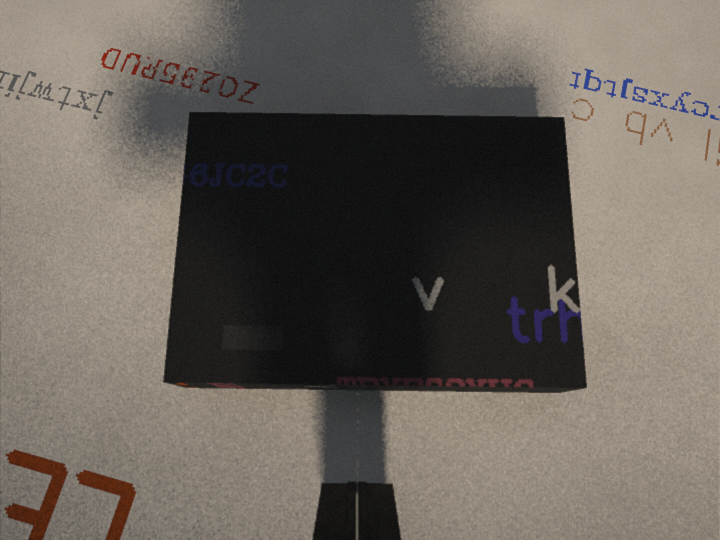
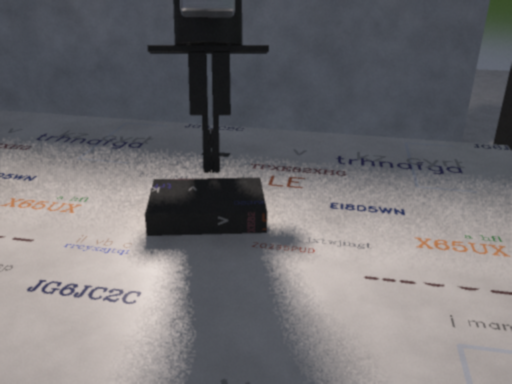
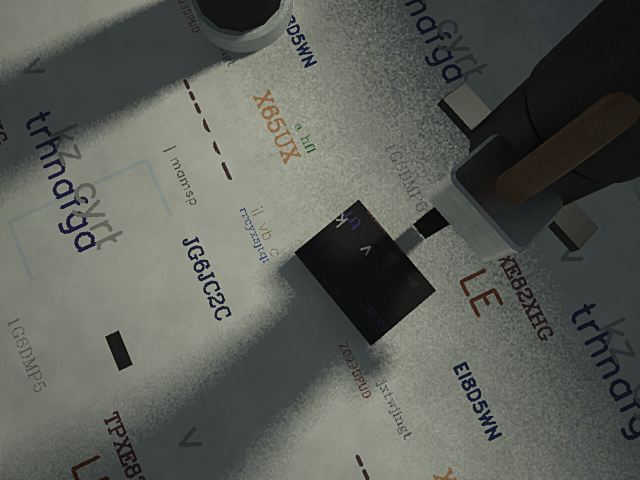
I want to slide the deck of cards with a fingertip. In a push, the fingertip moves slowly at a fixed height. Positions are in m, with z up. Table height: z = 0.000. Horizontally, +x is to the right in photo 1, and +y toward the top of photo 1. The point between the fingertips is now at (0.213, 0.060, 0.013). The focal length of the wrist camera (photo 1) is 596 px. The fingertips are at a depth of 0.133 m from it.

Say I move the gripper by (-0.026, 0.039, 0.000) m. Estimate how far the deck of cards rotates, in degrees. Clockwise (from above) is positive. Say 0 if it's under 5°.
19

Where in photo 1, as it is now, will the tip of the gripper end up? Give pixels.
(250, 340)

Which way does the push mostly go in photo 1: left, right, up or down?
up

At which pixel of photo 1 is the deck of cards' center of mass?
(374, 252)

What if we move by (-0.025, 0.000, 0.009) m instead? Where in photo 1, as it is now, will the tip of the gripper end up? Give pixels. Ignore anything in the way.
(236, 524)

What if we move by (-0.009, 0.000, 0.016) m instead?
(312, 526)
